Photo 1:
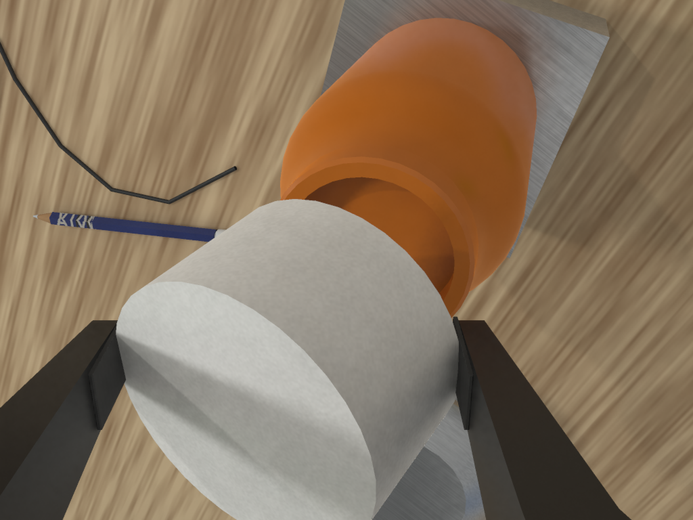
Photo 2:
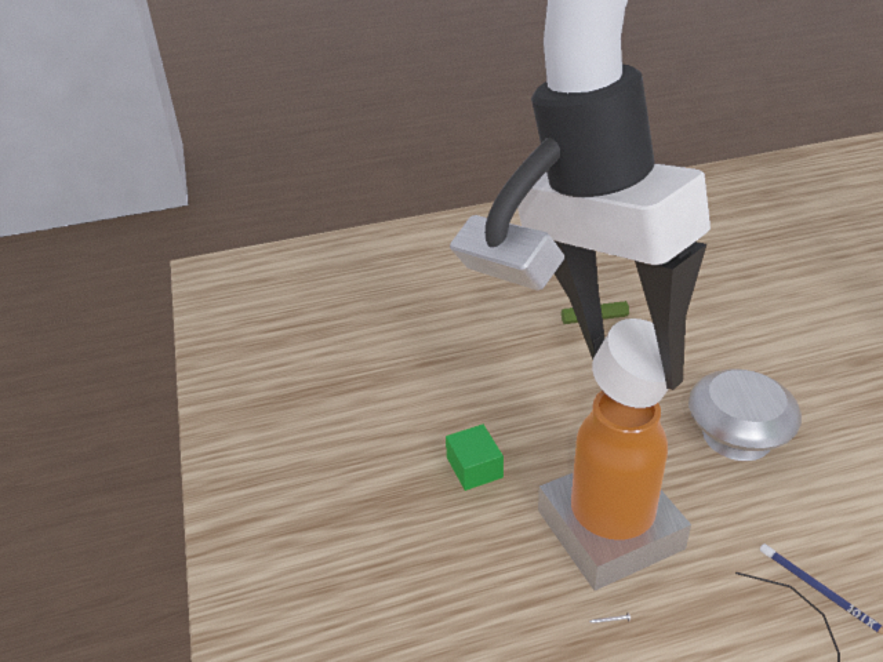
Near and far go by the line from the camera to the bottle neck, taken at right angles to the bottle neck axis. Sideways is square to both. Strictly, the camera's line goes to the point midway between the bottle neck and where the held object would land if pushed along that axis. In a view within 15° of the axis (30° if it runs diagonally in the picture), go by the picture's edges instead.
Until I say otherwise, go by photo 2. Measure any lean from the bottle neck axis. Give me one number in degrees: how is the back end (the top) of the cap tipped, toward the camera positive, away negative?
+6°
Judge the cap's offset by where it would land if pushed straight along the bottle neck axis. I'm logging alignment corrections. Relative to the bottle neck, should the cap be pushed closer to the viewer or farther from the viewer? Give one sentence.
It should be pushed farther from the viewer.
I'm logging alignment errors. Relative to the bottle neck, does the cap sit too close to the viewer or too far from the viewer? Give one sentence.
It sits too close to the viewer.
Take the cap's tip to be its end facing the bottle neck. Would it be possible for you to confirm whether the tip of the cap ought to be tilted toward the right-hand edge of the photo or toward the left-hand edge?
It ought to be tilted toward the right-hand edge.
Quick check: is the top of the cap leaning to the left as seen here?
No.
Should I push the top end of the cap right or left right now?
Left
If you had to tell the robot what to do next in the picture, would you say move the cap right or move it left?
I'd say move it right.
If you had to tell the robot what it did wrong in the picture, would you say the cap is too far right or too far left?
I'd say it's too far left.
